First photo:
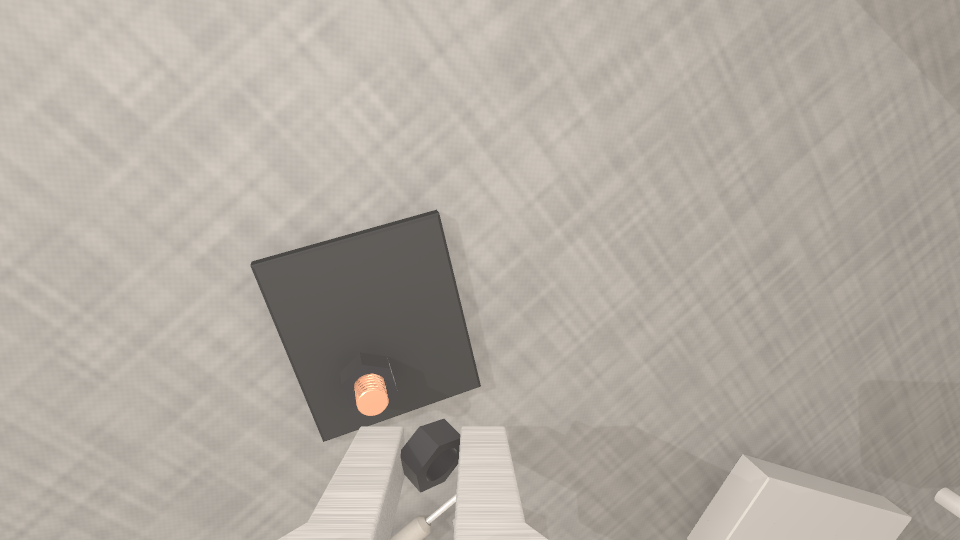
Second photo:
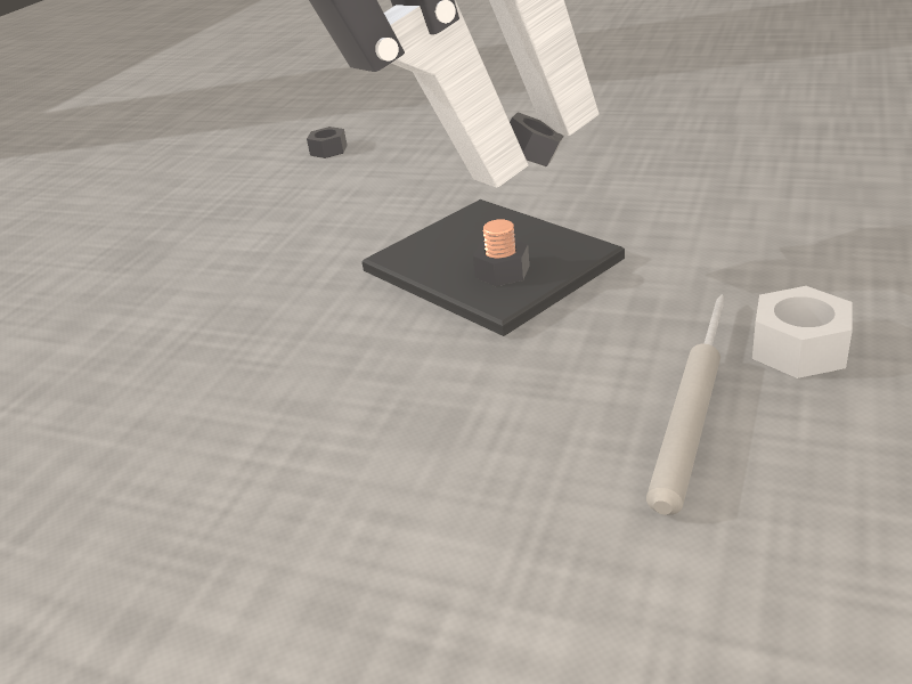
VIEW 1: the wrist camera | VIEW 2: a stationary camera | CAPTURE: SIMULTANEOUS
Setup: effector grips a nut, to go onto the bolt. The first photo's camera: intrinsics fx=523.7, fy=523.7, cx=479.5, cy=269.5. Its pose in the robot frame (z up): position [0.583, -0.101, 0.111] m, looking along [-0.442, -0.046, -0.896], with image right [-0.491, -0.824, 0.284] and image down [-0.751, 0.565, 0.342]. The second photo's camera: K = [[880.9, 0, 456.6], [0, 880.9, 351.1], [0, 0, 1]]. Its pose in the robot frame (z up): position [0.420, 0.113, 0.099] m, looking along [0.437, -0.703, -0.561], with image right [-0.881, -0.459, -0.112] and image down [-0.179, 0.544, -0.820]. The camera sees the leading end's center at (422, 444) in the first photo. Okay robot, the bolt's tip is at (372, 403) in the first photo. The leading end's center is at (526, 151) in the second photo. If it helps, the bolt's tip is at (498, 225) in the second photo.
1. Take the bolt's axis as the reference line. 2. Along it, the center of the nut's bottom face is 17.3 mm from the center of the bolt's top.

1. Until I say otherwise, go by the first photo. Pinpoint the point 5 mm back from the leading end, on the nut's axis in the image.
(436, 459)
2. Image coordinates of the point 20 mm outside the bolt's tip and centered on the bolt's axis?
(382, 456)
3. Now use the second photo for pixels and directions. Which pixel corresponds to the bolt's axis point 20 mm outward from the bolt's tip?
(491, 151)
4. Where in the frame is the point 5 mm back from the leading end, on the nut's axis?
(535, 133)
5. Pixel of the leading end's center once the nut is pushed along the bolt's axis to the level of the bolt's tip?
(530, 215)
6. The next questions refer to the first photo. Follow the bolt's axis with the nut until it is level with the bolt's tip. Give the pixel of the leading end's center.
(410, 400)
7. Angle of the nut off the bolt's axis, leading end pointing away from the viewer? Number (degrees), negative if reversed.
-18
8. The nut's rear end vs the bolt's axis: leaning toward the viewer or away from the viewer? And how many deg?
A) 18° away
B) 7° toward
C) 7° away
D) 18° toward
A
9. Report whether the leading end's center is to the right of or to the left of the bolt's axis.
Right
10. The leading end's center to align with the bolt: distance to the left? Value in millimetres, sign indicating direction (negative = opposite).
+9
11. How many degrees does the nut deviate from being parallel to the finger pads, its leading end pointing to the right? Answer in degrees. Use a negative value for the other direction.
-43
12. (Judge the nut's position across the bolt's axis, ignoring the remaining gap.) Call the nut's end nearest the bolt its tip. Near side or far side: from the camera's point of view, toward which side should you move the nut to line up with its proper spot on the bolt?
Near side
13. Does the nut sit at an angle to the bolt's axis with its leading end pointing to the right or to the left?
Left
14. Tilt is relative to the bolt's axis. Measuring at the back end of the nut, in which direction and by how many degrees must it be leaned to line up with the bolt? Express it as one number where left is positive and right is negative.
+25°
